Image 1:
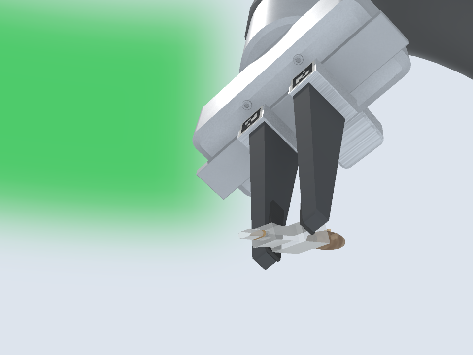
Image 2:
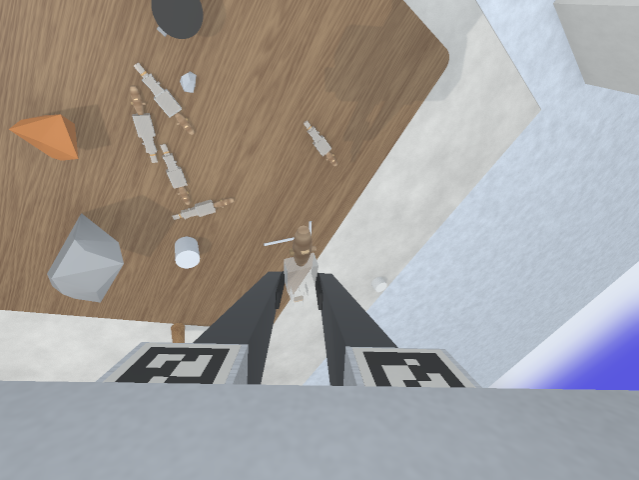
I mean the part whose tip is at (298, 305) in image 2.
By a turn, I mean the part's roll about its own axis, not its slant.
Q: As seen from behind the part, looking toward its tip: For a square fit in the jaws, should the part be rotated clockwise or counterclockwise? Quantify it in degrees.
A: 17 deg clockwise
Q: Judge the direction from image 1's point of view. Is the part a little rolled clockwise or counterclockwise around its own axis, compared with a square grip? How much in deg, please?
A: 17 deg clockwise
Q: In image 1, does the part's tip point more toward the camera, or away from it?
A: Toward
